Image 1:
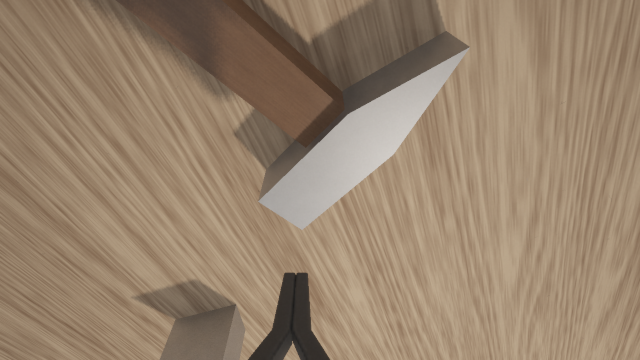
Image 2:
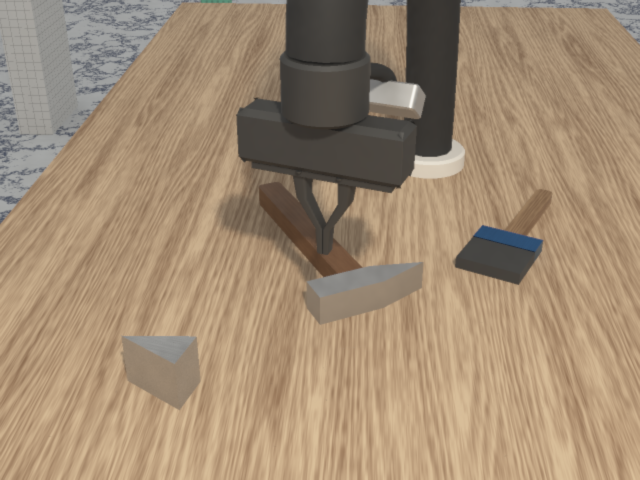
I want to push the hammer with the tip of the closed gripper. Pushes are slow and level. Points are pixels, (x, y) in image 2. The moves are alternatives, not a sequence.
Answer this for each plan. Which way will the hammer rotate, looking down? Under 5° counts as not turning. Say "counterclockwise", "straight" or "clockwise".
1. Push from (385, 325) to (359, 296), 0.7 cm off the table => straight
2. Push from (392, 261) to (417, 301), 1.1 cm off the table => clockwise
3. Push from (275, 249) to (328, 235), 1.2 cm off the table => clockwise
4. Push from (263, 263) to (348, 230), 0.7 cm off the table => clockwise
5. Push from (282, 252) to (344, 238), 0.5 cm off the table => clockwise
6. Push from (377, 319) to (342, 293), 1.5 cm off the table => clockwise
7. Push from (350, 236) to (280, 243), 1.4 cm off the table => counterclockwise
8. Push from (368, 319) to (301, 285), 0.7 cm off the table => clockwise
